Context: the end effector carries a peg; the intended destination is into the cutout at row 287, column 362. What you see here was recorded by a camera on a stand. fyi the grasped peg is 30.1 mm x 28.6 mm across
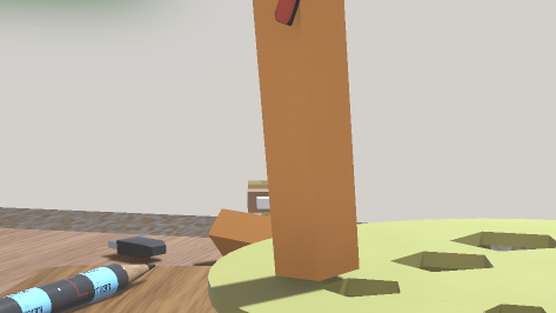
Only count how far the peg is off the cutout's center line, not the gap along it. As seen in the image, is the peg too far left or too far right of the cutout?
Too far left

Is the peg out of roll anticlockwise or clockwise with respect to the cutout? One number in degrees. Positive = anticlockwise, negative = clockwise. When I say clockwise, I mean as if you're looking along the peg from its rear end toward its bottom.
22.3

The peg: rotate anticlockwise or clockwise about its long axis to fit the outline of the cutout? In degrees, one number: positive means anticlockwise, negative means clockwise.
-22.3

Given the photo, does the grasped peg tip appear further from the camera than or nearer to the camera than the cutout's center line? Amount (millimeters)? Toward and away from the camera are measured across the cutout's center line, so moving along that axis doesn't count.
12.5 mm further

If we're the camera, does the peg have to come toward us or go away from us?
toward us

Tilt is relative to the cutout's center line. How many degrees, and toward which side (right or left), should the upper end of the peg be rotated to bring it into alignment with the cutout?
3.4° to the right

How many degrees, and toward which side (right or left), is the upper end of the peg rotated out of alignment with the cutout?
3.4° to the left

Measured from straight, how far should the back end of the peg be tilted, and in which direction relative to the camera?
5.0°, away from the camera

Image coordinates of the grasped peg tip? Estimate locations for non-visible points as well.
(317, 268)

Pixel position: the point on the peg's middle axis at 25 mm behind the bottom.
(312, 201)

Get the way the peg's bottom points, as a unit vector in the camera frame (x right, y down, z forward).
[0.04, 0.96, 0.28]

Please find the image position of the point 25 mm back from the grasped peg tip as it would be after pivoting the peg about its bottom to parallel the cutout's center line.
(316, 199)

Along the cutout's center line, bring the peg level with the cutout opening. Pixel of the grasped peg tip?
(317, 279)

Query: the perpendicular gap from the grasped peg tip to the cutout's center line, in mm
20.5
